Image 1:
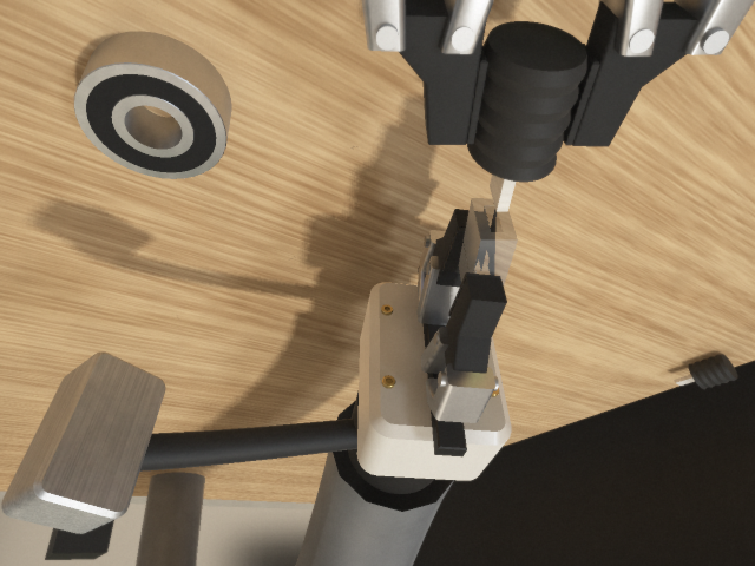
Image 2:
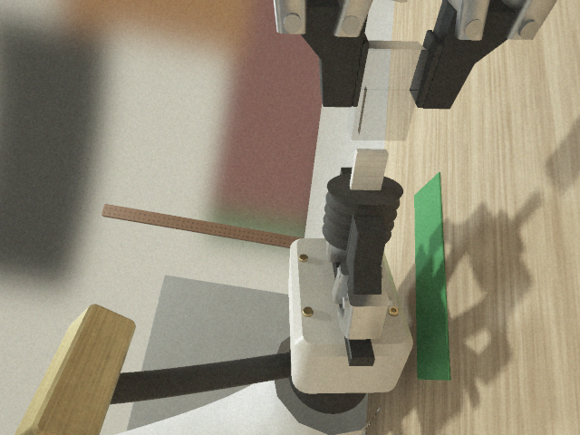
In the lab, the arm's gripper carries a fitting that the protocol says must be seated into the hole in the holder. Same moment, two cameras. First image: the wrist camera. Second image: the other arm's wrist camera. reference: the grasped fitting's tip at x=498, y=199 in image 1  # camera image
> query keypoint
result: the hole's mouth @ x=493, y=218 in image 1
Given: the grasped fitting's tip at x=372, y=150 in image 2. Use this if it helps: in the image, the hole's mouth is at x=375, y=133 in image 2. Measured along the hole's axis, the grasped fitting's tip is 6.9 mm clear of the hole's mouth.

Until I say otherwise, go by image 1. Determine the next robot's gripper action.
It's lined up and straight, so slide it straight in.

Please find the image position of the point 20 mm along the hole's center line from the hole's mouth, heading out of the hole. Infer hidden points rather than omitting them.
x=508, y=158

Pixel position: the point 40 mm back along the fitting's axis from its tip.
x=533, y=53

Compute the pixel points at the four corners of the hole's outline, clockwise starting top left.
x=484, y=205, x=495, y=205, x=503, y=231, x=491, y=231

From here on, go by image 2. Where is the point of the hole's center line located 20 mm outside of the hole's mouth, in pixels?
x=366, y=180

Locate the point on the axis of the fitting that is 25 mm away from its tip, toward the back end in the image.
x=361, y=205

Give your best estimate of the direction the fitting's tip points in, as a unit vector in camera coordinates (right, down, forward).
[0.03, -0.77, -0.63]

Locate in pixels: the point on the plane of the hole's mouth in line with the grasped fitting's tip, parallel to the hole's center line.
x=375, y=133

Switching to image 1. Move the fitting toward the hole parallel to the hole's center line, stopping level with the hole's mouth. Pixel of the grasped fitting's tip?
x=493, y=218

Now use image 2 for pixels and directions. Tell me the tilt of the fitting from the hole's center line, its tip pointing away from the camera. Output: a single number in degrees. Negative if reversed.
0

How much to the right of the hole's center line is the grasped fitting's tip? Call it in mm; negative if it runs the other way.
0
